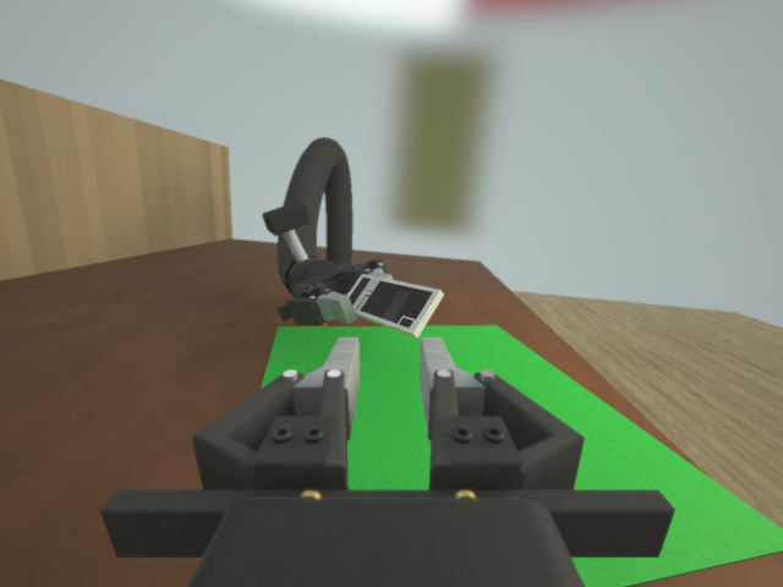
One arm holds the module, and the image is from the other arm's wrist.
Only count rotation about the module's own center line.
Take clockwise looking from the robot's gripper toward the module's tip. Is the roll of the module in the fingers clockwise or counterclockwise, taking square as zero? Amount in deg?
27° clockwise
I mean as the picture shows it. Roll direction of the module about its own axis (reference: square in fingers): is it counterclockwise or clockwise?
counterclockwise
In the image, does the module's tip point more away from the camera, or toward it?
toward
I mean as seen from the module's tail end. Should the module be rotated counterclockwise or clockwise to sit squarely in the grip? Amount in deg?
27° counterclockwise
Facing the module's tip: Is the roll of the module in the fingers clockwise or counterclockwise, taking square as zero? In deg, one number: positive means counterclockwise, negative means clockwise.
27
